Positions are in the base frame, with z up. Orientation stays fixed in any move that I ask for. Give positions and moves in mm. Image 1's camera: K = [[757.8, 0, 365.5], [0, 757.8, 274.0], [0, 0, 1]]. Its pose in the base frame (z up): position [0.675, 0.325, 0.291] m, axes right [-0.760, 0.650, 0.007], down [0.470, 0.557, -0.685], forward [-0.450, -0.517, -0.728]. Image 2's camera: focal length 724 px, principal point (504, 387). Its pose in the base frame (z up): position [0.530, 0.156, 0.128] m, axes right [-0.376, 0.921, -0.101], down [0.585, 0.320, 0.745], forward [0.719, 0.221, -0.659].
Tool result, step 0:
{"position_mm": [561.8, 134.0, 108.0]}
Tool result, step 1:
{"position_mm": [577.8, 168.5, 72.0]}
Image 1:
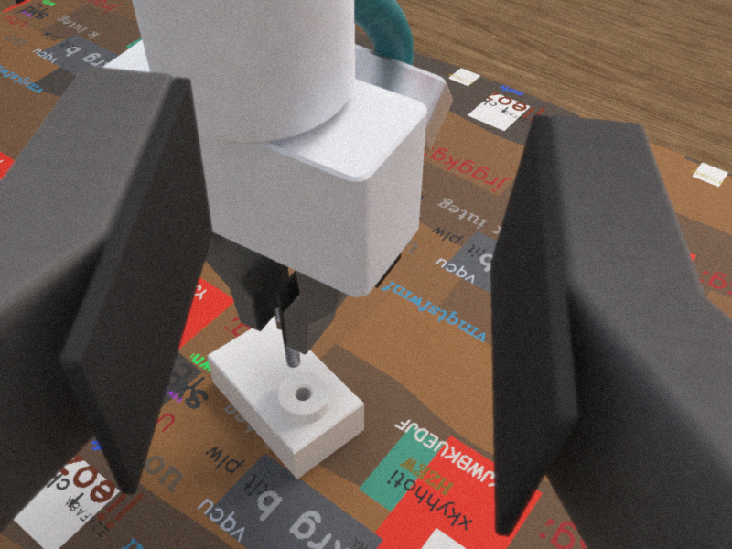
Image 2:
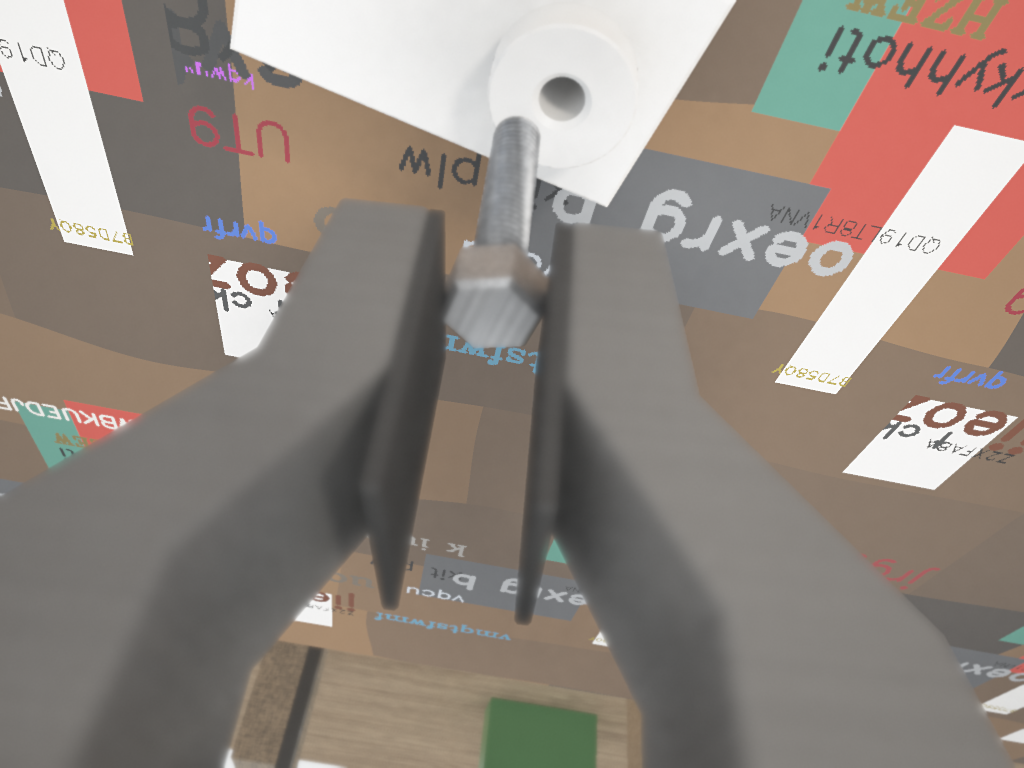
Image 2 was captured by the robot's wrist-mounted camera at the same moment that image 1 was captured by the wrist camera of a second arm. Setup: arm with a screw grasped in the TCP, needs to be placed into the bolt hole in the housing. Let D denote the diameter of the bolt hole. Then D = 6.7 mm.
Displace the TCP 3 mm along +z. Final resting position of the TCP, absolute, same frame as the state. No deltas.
[577.8, 168.5, 75.0]
